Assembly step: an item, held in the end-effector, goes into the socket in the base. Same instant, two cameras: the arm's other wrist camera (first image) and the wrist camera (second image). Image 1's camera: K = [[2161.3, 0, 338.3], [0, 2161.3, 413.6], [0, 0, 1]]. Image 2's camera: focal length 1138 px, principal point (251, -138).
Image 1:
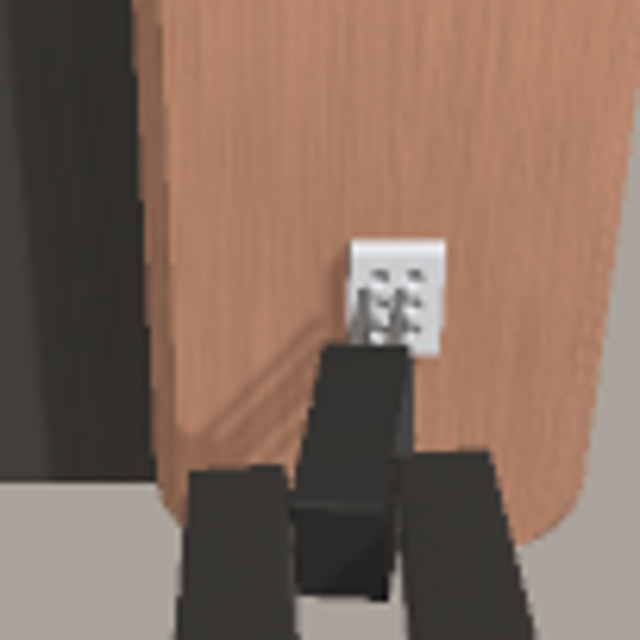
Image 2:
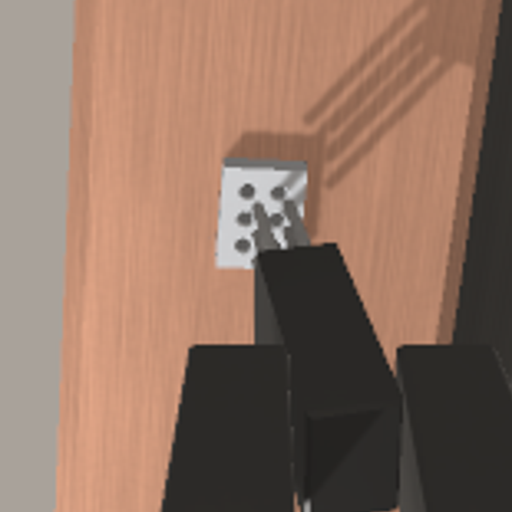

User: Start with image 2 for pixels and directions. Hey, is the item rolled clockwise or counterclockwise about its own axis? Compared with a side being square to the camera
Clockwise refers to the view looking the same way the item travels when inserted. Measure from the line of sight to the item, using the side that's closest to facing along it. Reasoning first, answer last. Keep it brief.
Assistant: Across its leading end, its midline runs from (253, 234) to (292, 230)
Square to the camera, that would run from (254, 239) to (291, 225)
So it's rolled about 17° clockwise
=> Clockwise
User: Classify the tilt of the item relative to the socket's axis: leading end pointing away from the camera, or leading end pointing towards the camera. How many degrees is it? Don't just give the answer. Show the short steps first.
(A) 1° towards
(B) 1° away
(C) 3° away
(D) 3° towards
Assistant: If it were straight, the item would be seen about 34° from end-on
It's seen about 37° from end-on
Its rear end leans 37 - 34 = 3° away from the camera, so its leading end points towards the camera
=> D
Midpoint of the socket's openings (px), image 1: (395, 305)
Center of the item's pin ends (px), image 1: (384, 320)
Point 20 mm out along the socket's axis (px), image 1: (407, 498)
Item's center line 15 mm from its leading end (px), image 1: (357, 460)
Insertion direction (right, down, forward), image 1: [-0.02, -0.68, 0.74]
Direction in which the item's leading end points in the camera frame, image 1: [0.14, -0.66, 0.74]
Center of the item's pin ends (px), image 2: (273, 232)
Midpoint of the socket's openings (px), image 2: (261, 219)
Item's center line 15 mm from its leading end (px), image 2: (318, 362)
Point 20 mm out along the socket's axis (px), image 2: (274, 393)
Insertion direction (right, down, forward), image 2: [-0.03, -0.27, 0.96]
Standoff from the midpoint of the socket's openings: 1.8 mm
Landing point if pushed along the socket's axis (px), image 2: (271, 220)
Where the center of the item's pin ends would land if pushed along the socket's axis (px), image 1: (383, 305)
